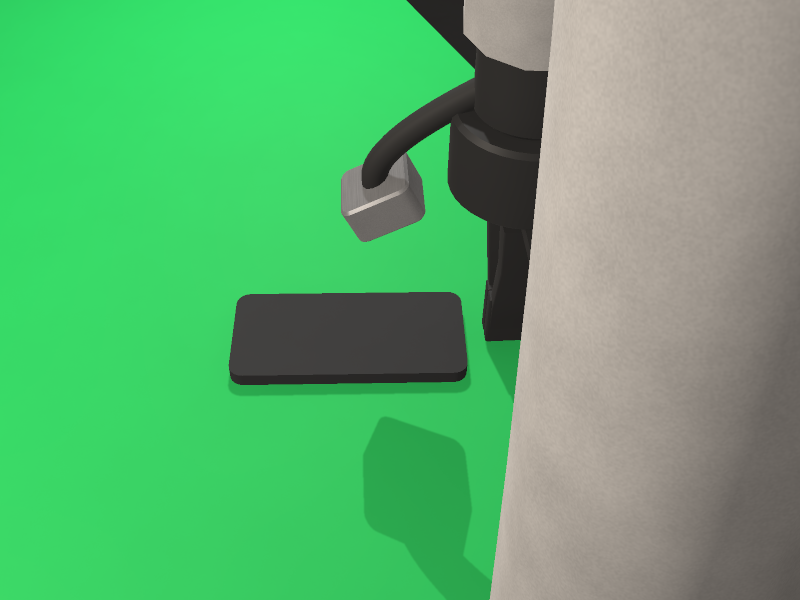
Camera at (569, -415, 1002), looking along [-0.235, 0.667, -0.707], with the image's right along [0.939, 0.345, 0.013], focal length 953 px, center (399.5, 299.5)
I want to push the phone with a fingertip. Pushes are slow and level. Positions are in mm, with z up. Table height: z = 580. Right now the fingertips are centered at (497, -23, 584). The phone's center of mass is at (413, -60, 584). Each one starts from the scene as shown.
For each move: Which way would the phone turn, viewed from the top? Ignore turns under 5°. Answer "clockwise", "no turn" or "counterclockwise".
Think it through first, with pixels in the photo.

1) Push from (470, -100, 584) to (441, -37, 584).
Center of mass: (349, 336)
Path: (417, 412) to (407, 322)
Looking along the push, its line passes 36 mm right of the center of mass.
Pushing on the right turns it counterclockwise.
Answer: counterclockwise

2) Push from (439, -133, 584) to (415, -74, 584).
Center of mass: (349, 336)
Path: (343, 442) to (344, 353)
Looking along the push, its line passes 2 mm left of the center of mass.
That leaves almost no lever to turn it.
Answer: no turn

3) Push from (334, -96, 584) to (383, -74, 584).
Center of mass: (349, 336)
Path: (203, 342) to (294, 338)
The line of the push goes through the center of mass.
That leaves almost no lever to turn it.
Answer: no turn

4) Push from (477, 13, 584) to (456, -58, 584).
Center of mass: (349, 336)
Path: (487, 283) to (419, 353)
Looking along the push, its line passes 41 mm left of the center of mass.
Pushing on the left turns it clockwise.
Answer: clockwise

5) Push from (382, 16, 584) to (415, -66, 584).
Center of mass: (349, 336)
Path: (350, 244) to (349, 344)
The line of the push goes through the center of mass.
That leaves almost no lever to turn it.
Answer: no turn

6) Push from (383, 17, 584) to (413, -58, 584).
Center of mass: (349, 336)
Path: (351, 243) to (351, 333)
Looking along the push, its line passes 1 mm left of the center of mass.
That leaves almost no lever to turn it.
Answer: no turn
